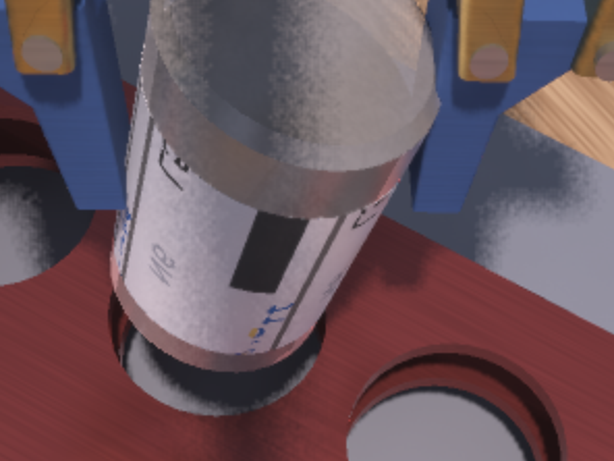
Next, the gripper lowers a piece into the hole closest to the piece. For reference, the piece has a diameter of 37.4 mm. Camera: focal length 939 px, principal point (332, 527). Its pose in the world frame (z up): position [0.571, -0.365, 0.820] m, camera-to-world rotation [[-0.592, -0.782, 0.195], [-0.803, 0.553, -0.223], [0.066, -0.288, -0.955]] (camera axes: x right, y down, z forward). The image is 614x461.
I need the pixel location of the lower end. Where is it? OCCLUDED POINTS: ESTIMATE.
(217, 280)
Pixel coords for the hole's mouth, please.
(218, 315)
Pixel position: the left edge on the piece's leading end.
(121, 275)
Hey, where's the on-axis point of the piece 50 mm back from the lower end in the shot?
(291, 75)
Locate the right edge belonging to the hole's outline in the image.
(325, 307)
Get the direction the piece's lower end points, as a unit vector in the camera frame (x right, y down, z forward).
[-0.30, 0.29, 0.91]
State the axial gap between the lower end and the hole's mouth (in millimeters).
10 mm
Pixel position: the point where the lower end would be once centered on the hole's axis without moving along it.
(215, 287)
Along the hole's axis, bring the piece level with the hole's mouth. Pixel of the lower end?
(220, 309)
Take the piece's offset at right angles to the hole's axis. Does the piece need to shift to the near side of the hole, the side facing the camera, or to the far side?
near
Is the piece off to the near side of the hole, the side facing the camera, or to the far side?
far
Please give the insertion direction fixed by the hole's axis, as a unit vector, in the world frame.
[0.00, 0.00, -1.00]
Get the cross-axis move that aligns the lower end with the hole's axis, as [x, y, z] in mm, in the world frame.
[-0.8, 1.0, 0.0]
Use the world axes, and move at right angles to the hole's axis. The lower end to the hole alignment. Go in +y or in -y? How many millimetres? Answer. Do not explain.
+y, 1 mm
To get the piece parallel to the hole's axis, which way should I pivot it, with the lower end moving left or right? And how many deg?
right, 14°
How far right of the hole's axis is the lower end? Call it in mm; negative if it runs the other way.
1
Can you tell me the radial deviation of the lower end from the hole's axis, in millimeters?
1 mm
